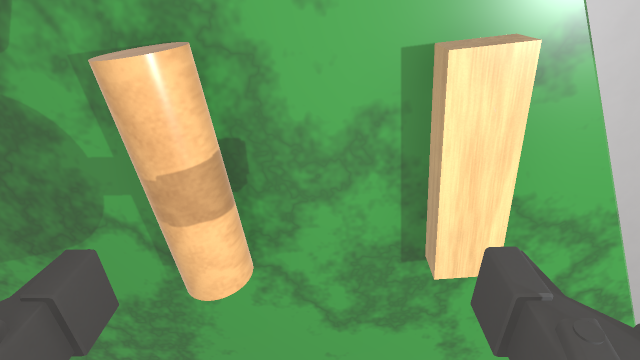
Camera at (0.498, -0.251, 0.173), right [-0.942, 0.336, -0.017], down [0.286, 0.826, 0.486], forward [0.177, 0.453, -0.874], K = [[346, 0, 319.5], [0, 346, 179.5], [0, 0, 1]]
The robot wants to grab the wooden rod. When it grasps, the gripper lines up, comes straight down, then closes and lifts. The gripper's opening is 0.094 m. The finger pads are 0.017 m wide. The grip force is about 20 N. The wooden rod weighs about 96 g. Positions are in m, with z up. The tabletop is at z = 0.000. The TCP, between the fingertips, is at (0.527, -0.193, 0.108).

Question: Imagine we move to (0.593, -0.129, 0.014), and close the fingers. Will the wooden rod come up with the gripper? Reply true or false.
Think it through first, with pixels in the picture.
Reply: Open fingertips: (168, 263) and (321, 262)
Their height above the table: 0.014 m
Way in: clear.
The fingers overlap it by 0.026 m from their tips.
Width at the pads: 0.041 m
Once gripped, the pads press on it about 5° from head-on.
Weight: about 96 g
Center of mass: (187, 182), 0.061 m horizontally from the middle of where it's gripped
The pads can hold that.
Answer: true

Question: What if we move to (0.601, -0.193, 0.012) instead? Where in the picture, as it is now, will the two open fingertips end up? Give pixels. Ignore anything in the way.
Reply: (94, 179) and (267, 177)

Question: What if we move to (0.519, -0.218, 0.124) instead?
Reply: (16, 236) and (541, 232)

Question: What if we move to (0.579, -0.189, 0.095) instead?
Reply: (7, 294) and (296, 293)

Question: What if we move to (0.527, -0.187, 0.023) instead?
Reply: (214, 157) and (410, 155)

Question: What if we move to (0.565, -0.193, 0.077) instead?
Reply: (70, 238) and (333, 236)

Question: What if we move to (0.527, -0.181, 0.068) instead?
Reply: (188, 223) and (440, 221)
